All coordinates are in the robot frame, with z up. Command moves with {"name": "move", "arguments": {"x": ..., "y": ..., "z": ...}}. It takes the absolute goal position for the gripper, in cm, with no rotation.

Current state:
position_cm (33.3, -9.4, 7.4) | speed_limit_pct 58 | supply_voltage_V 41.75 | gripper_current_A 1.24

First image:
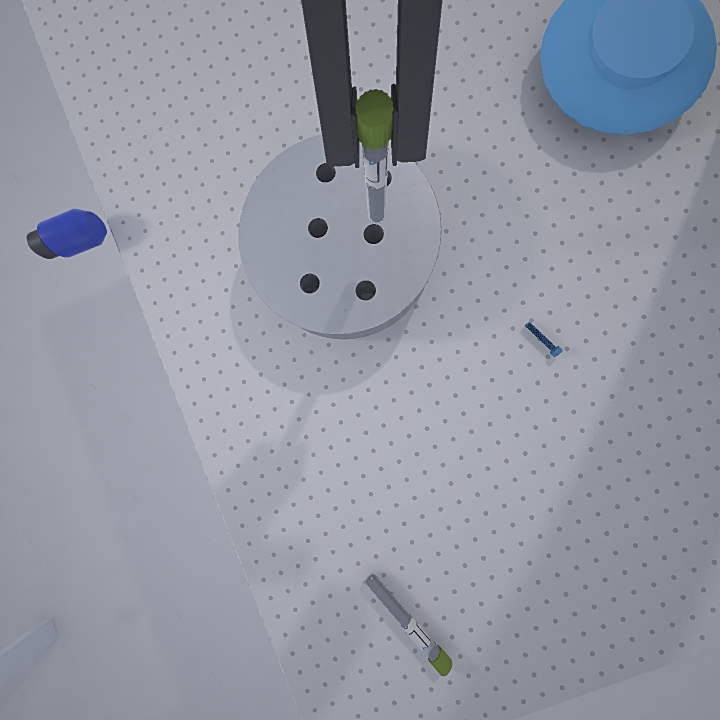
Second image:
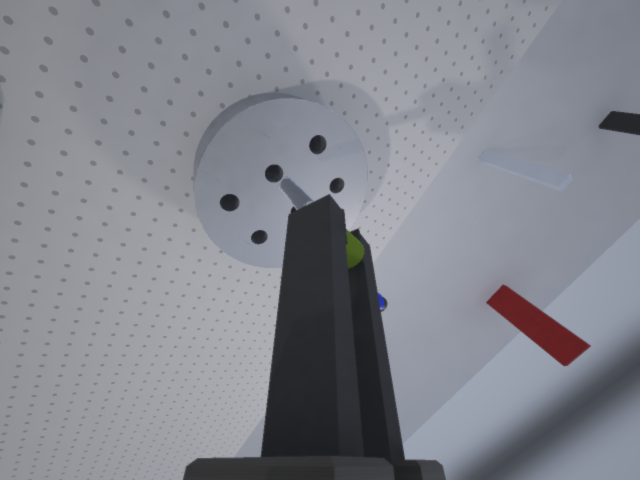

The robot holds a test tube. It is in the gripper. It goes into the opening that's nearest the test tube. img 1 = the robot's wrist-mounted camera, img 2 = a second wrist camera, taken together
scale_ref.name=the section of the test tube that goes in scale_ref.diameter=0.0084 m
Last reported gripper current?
1.24 A

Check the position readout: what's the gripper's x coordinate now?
33.3 cm
